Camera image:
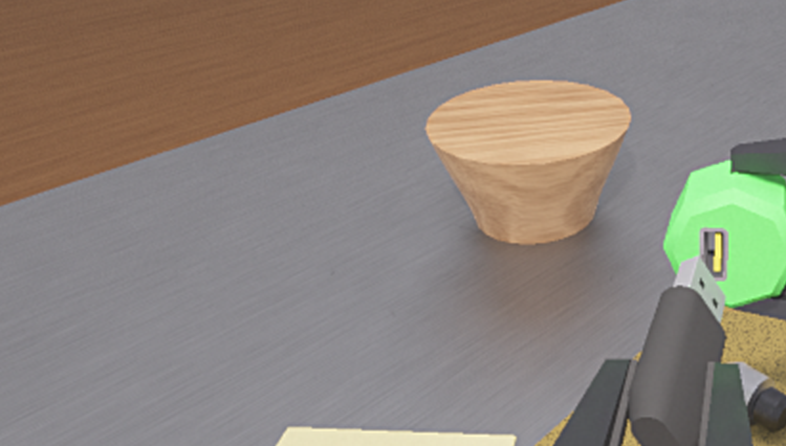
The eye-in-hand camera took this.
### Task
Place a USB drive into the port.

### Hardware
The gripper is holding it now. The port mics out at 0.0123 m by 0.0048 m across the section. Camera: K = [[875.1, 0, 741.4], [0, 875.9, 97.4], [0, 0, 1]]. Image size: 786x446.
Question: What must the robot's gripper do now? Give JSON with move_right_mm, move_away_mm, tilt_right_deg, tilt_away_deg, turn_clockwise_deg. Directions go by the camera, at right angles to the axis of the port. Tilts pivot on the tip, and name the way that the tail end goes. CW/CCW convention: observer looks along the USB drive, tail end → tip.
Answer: {"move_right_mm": 1.1, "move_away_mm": 4.7, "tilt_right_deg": 3, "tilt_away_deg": -6, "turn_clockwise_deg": 30}

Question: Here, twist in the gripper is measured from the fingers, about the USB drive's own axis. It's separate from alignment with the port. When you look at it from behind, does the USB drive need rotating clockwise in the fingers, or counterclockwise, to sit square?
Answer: clockwise

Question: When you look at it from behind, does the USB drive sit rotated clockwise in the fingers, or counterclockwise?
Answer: counterclockwise

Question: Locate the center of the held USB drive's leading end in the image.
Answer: (703, 279)

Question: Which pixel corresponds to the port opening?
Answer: (713, 254)

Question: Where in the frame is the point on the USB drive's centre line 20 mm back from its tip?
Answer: (685, 345)

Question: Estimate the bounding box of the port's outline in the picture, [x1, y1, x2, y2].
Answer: [703, 230, 724, 277]

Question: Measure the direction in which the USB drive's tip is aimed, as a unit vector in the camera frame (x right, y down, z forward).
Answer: [0.13, -0.45, 0.88]

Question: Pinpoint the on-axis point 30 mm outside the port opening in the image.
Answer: (699, 334)

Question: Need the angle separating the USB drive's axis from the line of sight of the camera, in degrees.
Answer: 40

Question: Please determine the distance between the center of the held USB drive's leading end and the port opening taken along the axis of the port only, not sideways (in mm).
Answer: 17.8

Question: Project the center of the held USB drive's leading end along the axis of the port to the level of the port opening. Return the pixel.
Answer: (712, 236)
